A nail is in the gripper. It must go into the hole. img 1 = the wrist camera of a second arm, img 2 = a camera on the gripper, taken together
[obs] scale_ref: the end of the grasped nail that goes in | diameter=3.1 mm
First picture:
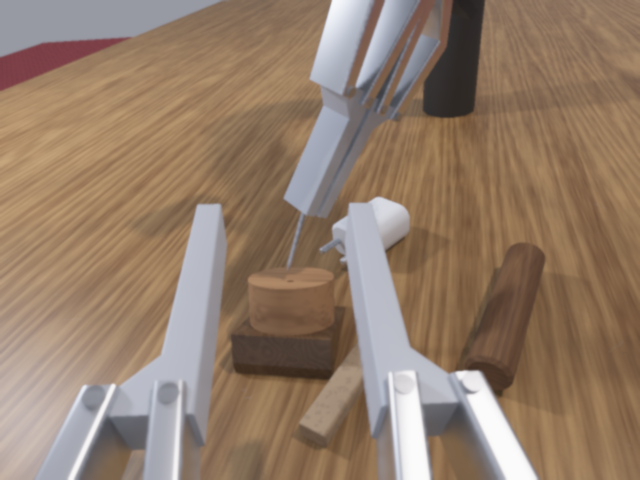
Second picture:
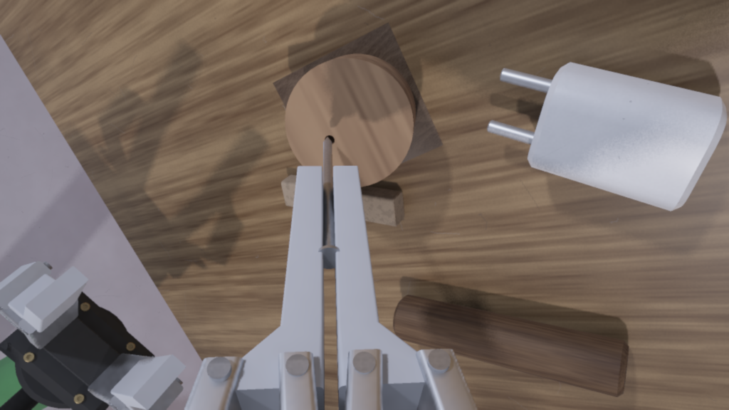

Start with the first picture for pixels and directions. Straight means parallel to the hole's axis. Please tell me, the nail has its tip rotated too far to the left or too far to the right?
Too far to the left.
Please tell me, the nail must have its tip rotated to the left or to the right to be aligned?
To the right.
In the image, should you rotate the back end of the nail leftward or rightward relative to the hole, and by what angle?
Leftward, 17°
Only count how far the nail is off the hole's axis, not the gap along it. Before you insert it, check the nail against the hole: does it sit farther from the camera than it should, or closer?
Farther
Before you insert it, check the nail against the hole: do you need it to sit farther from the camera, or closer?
Closer
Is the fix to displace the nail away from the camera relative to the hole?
No
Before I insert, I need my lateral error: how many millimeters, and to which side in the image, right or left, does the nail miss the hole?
1.4 mm, left
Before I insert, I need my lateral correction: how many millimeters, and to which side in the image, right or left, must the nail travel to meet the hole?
1.4 mm, right
